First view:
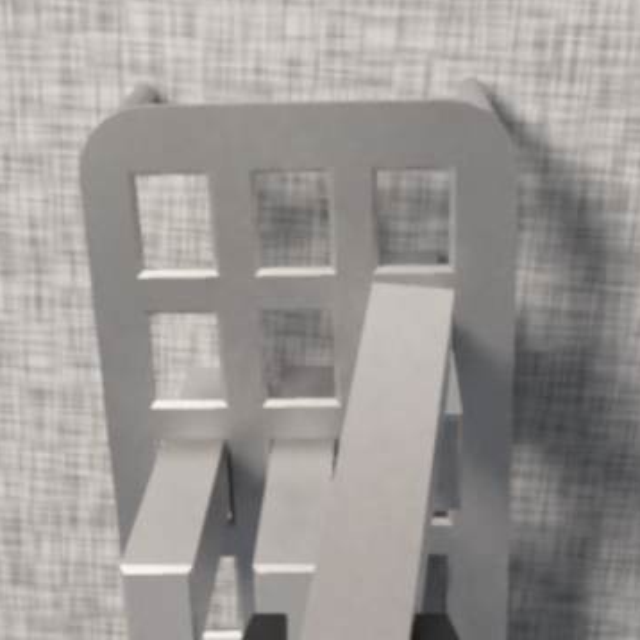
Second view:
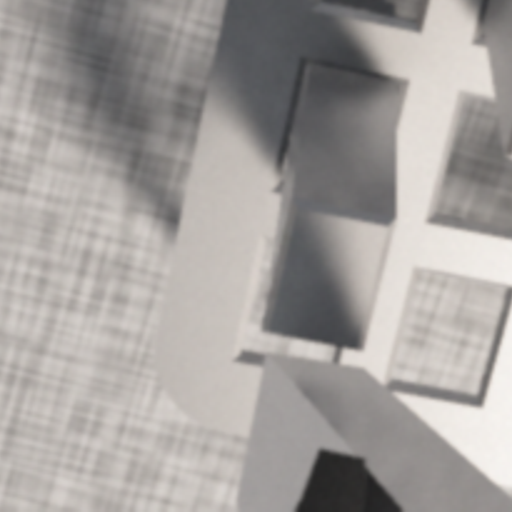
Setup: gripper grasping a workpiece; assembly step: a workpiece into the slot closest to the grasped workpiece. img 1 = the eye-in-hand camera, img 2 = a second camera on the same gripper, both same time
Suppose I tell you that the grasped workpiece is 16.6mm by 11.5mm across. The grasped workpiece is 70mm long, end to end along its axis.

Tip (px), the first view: [413, 321]
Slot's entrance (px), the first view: [413, 220]
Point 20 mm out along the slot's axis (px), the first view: [418, 262]
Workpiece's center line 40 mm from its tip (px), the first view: [373, 571]
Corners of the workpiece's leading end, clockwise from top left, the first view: [379, 282], [448, 289], [446, 358], [381, 351]
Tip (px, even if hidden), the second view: [299, 432]
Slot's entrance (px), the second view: [298, 309]
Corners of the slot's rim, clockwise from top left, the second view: [266, 243], [357, 261], [329, 373], [240, 356]
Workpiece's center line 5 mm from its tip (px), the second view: [307, 443]
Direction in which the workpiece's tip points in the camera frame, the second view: [-0.27, 0.09, 0.96]
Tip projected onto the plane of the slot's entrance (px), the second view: [313, 284]
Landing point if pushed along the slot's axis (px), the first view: [406, 243]
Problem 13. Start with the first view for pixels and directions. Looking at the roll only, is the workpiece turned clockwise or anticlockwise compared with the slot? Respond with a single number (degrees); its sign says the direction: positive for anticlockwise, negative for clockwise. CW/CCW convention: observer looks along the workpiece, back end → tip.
-1
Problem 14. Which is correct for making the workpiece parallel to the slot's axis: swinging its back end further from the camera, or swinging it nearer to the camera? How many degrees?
Nearer, 23 degrees
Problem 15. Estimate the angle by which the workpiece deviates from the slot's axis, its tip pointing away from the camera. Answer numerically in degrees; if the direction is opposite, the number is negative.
-23
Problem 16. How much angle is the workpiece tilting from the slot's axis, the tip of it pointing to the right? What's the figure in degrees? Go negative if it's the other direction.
11
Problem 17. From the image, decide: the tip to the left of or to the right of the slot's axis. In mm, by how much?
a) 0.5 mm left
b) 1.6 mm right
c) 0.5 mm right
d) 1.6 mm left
d
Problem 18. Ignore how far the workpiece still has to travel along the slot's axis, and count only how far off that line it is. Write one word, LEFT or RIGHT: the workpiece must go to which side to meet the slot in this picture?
RIGHT
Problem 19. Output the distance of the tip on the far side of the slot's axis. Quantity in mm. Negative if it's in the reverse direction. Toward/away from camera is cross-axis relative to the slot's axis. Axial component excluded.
4.0
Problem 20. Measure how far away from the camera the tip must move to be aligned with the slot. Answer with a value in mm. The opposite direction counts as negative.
-4.0
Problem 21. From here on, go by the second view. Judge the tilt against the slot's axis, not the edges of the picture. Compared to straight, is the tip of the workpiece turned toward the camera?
No
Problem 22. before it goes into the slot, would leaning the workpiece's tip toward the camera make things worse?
no
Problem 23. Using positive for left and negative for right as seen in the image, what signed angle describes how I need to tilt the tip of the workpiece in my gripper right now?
-12°
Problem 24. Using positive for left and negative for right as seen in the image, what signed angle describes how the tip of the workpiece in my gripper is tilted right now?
12°
